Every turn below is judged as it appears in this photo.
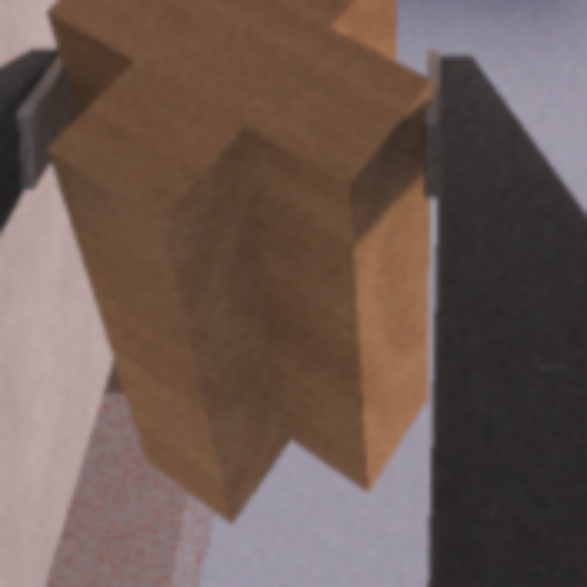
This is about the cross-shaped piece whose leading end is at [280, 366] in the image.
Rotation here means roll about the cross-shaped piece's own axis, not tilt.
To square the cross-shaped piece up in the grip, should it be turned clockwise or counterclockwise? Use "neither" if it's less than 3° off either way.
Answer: Counterclockwise
